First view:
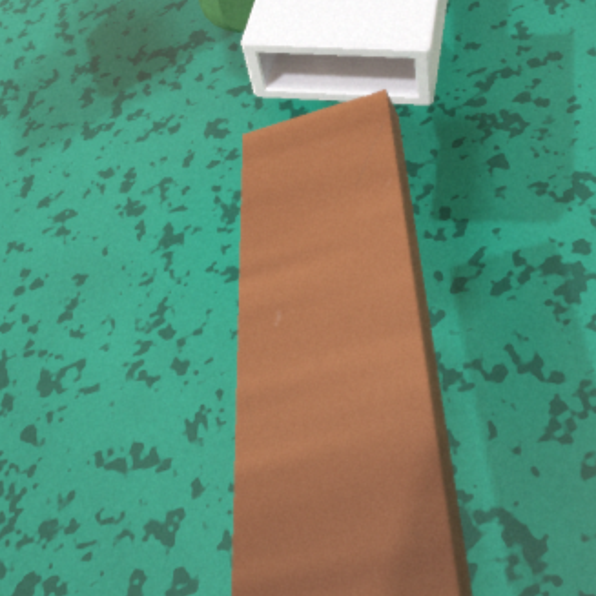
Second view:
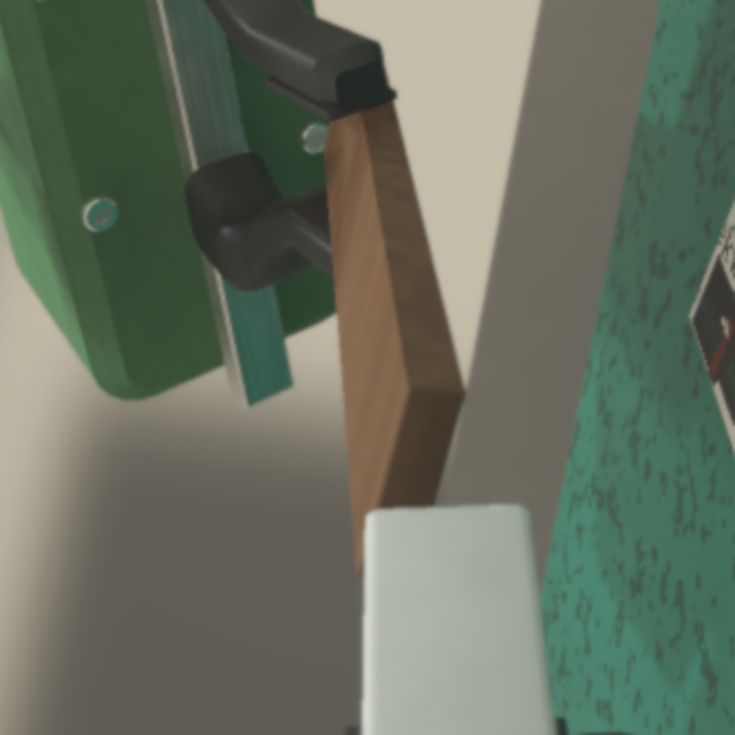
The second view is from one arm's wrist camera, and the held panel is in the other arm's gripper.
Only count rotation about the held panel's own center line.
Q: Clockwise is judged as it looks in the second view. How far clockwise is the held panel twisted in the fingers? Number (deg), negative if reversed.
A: 21
